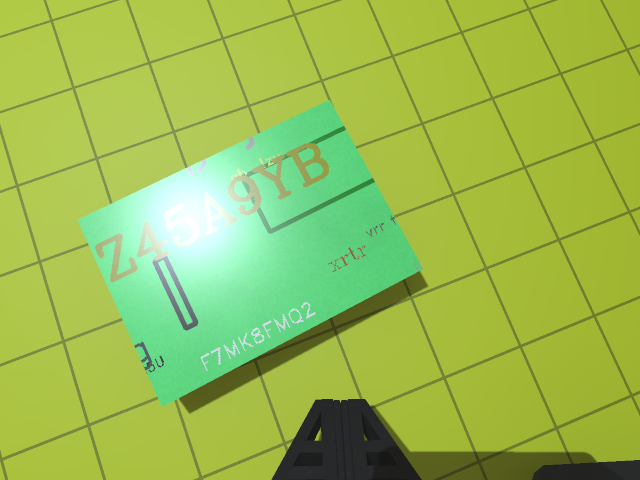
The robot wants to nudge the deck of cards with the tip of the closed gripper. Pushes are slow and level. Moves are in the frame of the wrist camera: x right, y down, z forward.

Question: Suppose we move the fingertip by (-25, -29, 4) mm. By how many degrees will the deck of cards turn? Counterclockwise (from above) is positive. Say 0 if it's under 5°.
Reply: -15
